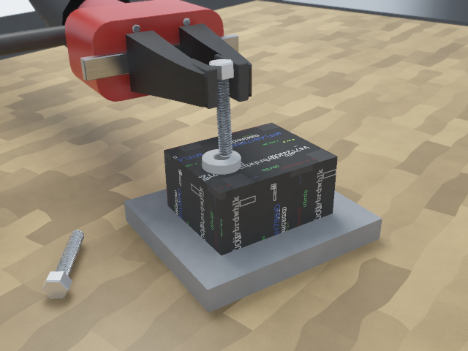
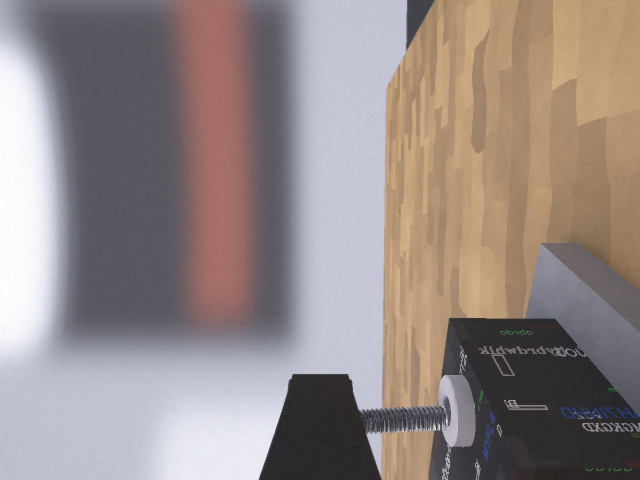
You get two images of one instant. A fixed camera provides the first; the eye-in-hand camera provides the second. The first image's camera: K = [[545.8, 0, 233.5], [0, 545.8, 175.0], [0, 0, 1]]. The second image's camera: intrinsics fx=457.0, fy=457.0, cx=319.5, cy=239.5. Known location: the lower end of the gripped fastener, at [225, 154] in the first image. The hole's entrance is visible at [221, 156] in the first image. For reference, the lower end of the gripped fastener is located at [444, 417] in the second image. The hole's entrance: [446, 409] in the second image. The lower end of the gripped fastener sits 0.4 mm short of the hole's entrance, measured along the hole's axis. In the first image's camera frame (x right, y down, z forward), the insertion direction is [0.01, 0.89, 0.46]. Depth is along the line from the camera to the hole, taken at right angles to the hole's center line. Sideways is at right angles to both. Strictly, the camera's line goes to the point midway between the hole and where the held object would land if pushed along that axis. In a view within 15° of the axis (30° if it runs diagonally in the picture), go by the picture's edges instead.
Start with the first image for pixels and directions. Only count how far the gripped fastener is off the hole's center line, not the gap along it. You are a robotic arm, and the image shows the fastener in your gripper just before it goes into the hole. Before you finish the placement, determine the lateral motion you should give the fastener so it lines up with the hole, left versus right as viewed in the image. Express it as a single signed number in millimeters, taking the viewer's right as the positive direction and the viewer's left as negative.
-3 mm
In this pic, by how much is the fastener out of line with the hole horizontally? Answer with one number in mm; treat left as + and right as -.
-3 mm
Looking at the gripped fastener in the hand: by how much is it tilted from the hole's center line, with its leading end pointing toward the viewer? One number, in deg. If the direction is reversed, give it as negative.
4
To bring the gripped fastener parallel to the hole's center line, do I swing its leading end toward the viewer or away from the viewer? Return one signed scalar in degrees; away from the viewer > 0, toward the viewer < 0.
4
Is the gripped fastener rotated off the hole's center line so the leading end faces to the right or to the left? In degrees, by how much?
2 degrees right
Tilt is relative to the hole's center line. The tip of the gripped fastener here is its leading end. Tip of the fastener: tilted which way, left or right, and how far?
2° to the right
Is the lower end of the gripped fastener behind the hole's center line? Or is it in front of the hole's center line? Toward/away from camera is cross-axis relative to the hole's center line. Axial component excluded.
behind
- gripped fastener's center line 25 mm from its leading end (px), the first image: [223, 111]
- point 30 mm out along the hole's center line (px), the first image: [220, 105]
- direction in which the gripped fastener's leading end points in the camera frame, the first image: [0.04, 0.92, 0.40]
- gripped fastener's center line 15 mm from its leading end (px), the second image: [399, 419]
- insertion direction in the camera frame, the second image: [1.00, 0.00, 0.00]
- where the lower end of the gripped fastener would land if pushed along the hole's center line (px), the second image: [445, 417]
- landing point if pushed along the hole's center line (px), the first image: [225, 155]
